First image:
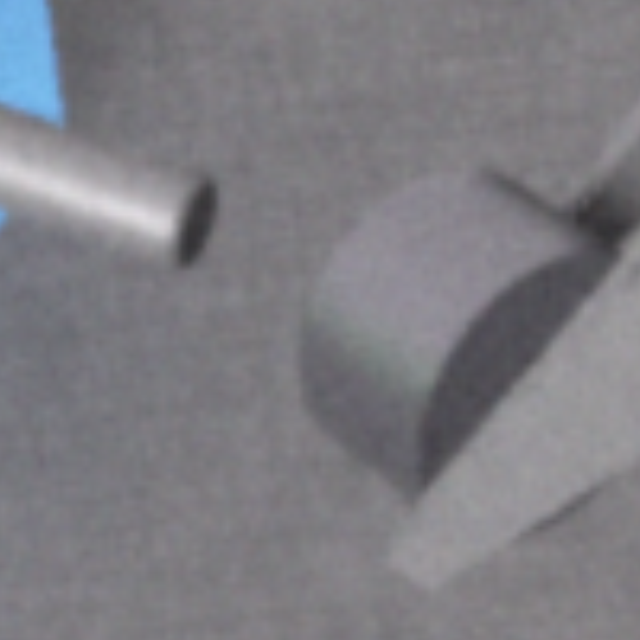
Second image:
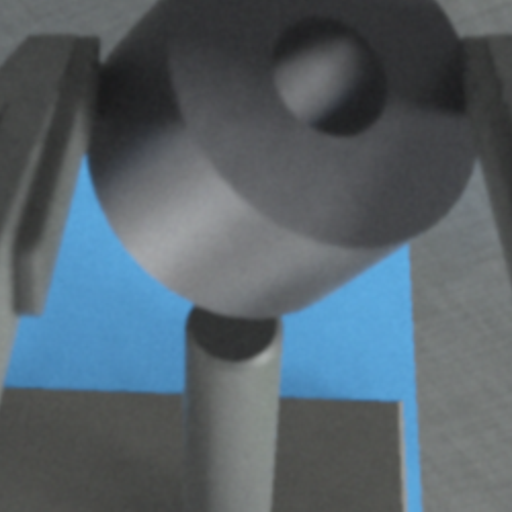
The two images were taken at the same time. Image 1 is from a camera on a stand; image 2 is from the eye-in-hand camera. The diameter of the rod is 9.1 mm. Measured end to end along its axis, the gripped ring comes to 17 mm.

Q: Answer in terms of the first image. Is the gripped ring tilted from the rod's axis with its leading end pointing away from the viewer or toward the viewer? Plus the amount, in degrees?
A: Away, 26.1°
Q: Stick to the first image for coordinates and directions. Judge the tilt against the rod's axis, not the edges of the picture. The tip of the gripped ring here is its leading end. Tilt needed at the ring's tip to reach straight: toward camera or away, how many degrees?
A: Toward, 26.1°
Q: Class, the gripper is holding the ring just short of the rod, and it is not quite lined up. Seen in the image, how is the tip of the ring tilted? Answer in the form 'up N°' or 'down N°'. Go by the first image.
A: up 12.1°
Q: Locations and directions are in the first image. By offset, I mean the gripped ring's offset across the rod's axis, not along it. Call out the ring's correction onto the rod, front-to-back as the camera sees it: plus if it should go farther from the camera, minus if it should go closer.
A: -2 mm
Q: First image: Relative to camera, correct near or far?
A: Near
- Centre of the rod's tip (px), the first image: [197, 225]
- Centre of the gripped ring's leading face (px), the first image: [423, 310]
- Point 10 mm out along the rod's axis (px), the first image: [299, 260]
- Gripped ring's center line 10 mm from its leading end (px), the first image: [495, 361]
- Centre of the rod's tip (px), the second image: [234, 324]
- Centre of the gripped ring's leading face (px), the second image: [234, 156]
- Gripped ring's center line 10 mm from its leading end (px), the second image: [288, 110]
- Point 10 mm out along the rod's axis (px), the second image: [237, 257]
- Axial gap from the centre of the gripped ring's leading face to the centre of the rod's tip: 22 mm
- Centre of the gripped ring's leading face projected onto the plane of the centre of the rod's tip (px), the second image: [228, 307]
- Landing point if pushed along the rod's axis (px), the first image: [201, 232]
